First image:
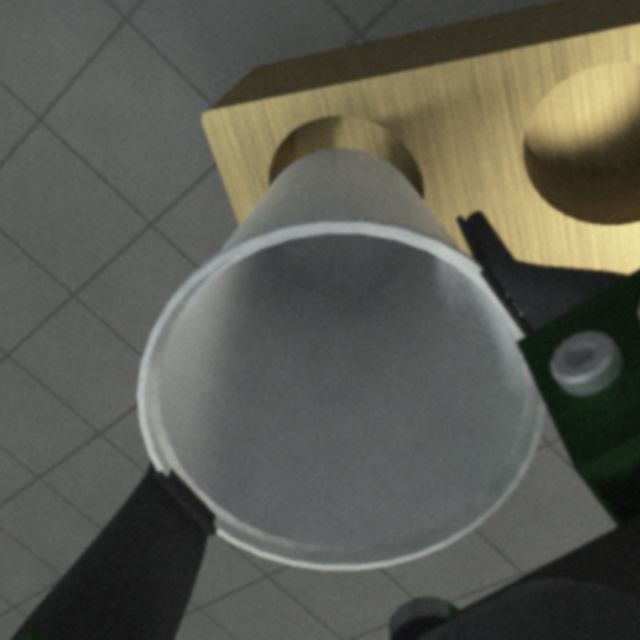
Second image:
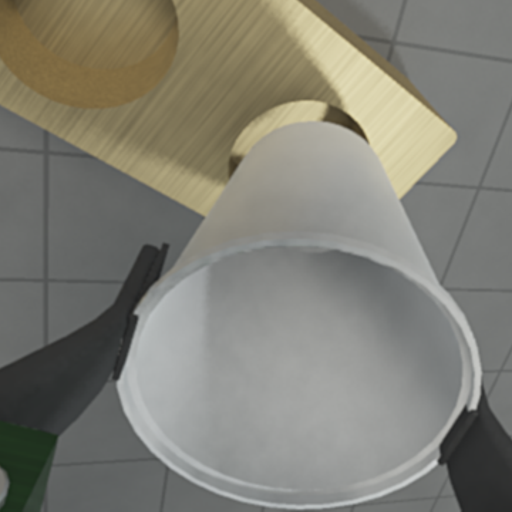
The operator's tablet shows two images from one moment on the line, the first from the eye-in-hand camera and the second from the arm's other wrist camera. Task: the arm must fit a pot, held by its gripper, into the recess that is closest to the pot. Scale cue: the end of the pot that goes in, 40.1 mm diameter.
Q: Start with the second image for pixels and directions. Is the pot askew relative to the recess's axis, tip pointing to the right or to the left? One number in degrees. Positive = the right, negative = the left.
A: 11
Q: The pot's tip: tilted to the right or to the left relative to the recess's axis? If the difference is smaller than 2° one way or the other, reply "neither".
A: Right
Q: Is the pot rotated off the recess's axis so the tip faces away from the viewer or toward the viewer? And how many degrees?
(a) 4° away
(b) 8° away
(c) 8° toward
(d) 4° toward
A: b
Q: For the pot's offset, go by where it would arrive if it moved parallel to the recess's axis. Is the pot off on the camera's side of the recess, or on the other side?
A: the camera's side
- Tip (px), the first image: (341, 226)
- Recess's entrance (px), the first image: (344, 189)
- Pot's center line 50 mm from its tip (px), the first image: (341, 337)
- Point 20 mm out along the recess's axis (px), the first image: (329, 227)
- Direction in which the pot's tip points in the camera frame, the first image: [0.00, -0.28, 0.96]
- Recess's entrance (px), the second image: (301, 167)
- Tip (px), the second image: (312, 190)
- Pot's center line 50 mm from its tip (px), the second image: (304, 313)
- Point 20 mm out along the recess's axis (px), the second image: (315, 205)
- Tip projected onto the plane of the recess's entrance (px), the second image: (300, 160)
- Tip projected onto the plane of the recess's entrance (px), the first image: (353, 195)
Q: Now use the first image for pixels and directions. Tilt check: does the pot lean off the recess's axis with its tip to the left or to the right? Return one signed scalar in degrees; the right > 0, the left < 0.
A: -8
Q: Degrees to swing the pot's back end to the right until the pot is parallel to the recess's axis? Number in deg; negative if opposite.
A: -8
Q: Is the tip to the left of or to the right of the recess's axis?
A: Right
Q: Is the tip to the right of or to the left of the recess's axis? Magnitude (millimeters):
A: Right, 2.7 mm
